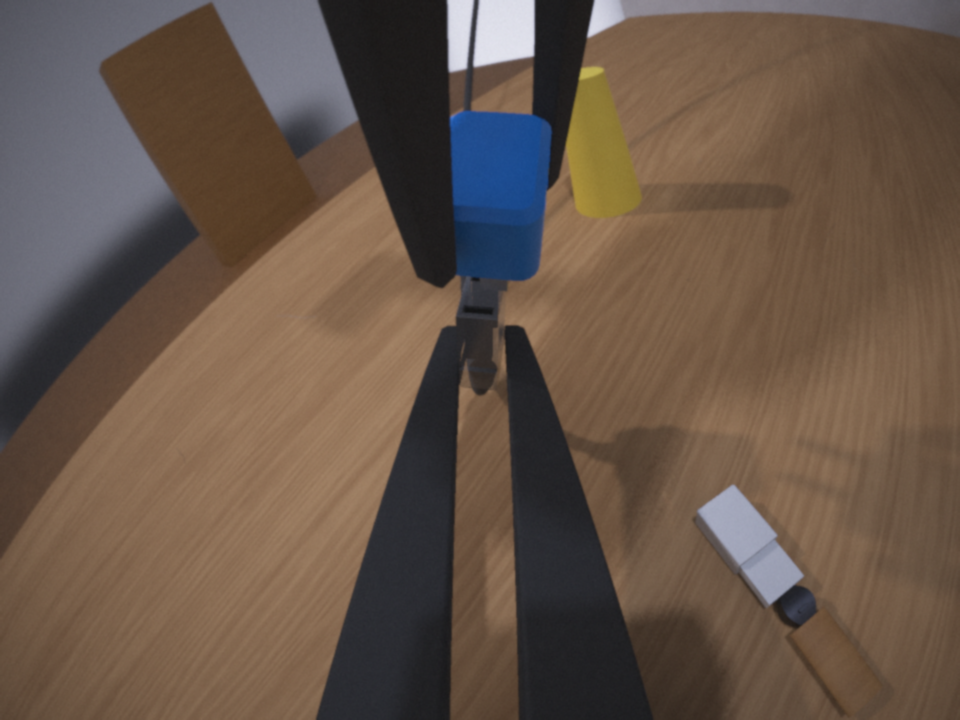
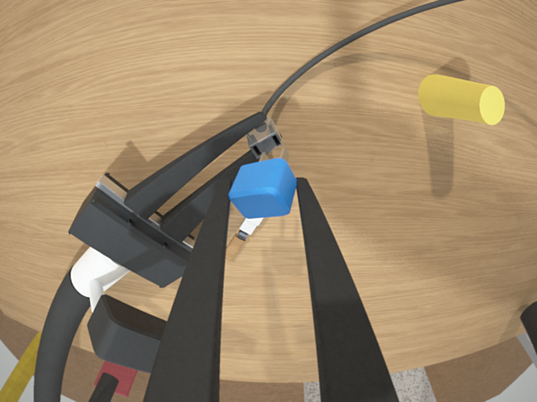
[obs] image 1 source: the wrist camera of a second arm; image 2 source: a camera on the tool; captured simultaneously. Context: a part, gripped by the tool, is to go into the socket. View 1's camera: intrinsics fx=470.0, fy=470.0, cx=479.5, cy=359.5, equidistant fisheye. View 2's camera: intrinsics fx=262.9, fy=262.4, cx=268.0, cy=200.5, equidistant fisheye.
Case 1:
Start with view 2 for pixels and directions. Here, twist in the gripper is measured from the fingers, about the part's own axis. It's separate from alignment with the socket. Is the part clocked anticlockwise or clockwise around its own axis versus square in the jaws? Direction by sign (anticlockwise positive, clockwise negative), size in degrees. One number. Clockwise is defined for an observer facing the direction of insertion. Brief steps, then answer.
Across its tip, its midline runs from (265, 156) to (287, 151)
Square in the fingers, that would run from (263, 151) to (288, 155)
So it's rolled about 27° anticlockwise
=> +27
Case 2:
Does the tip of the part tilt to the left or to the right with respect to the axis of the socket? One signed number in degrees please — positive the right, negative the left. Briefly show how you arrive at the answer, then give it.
Tip at (276, 153)
30 mm back along its center line: (262, 193)
If it were straight, that would be at (286, 185)
The difference has a component of 26.3 px to the left
At about 2.1 px/mm, that's 26.3 / 2.1 = 12.5 mm
Its back end leans asin(12.5 / 30) = 25° that way, so its tip points to the right
=> +25
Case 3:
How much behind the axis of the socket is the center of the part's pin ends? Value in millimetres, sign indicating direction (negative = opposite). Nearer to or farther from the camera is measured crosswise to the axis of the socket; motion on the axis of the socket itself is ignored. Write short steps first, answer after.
View 2: tip at (276, 153), socket at (266, 145)
View 1: tip at (498, 265), socket at (482, 293)
Let g be the gap along the axis, d the offset away from view 2's camera, and s the offset to the right in view 2
s ≈ 3.7 mm
In view 2 it looks 5.8 mm out along the axis: 0.49 g + 0.87 d - 0.02 s = 5.8
In view 1 it looks 6.9 mm out along the axis: 0.79 g - 0.21 d + 0.57 s = 6.9
Solving: g = 6.8 mm, d = 2.9 mm
=> +2.9
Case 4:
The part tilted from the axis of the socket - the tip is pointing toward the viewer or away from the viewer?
toward
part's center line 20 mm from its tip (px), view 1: (494, 216)
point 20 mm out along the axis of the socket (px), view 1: (481, 222)
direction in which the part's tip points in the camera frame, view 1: [0.07, 0.33, 0.94]
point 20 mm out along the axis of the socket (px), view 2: (272, 163)
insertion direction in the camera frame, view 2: [-0.14, -0.64, 0.76]
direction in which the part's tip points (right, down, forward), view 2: [0.24, -0.77, 0.60]
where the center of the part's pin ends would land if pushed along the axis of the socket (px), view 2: (274, 147)
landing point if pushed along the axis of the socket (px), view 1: (498, 287)
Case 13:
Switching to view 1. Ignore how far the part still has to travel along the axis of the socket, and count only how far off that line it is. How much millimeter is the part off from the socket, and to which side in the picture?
4.0 mm to the right
